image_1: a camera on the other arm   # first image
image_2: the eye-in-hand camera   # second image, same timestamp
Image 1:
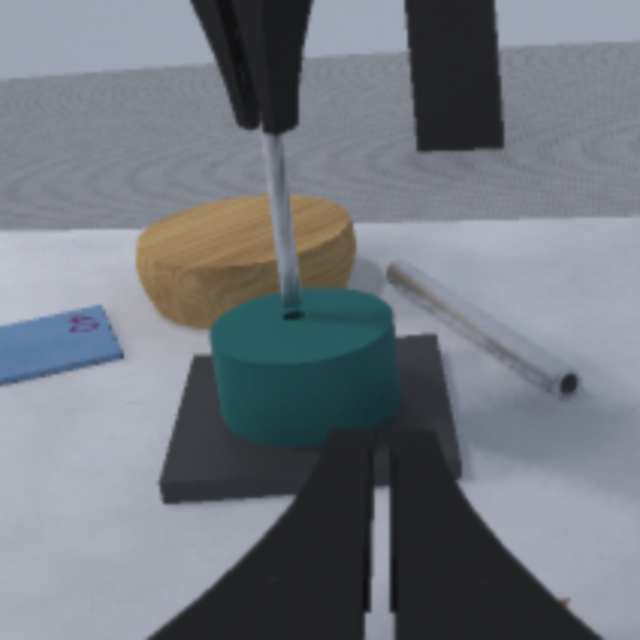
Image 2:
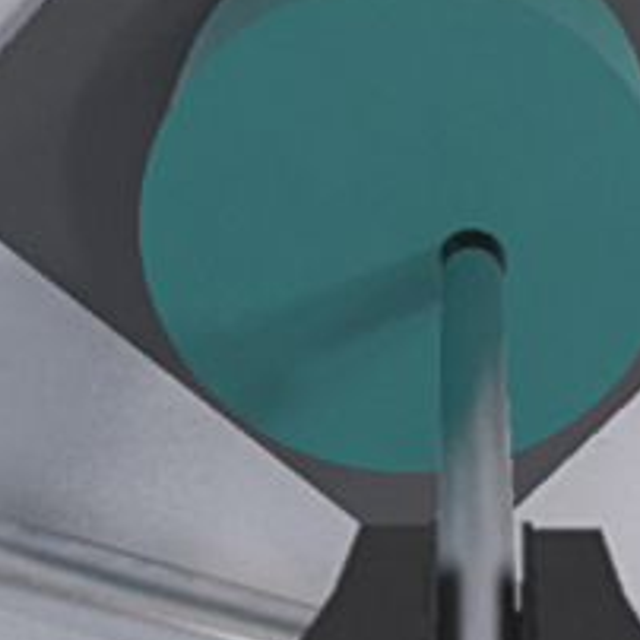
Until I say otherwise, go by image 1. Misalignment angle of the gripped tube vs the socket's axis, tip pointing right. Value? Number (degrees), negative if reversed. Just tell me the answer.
0
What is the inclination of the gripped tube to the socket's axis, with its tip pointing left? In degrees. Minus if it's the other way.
0
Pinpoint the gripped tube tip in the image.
(292, 304)
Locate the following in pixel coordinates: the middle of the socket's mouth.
(294, 315)
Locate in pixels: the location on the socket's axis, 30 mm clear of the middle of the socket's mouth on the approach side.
(282, 220)
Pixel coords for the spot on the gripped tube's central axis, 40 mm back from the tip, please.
(276, 175)
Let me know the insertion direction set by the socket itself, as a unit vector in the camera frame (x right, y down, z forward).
[0.09, 0.95, 0.30]
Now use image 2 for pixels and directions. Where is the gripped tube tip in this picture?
(471, 275)
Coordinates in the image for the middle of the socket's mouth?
(470, 261)
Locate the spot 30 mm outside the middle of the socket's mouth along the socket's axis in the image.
(473, 401)
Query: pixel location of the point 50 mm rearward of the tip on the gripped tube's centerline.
(476, 547)
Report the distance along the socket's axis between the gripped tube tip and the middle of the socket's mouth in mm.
3.6 mm
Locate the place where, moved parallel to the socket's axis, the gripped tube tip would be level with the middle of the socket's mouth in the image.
(471, 261)
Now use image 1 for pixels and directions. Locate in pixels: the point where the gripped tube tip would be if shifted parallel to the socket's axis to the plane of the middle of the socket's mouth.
(294, 315)
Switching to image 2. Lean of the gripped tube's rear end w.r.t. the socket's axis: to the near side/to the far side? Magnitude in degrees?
0 degrees
